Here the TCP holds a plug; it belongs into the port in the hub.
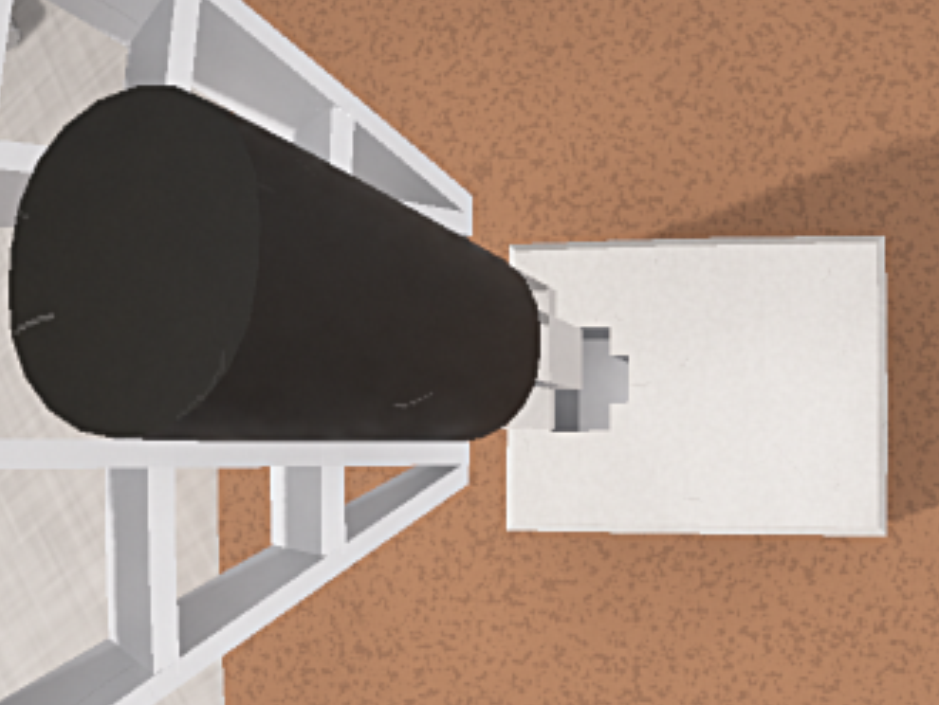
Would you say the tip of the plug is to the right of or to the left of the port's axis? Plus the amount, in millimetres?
Right, 3.1 mm
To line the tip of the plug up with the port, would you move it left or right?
Left
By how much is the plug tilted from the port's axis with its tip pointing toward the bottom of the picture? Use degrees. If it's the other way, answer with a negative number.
0
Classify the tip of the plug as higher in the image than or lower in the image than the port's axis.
Lower
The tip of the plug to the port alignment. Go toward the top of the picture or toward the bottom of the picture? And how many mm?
Up, 0.7 mm
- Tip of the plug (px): (518, 360)
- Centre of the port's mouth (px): (580, 379)
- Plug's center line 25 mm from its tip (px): (406, 331)
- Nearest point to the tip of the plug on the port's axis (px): (482, 352)
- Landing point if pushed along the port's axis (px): (606, 385)
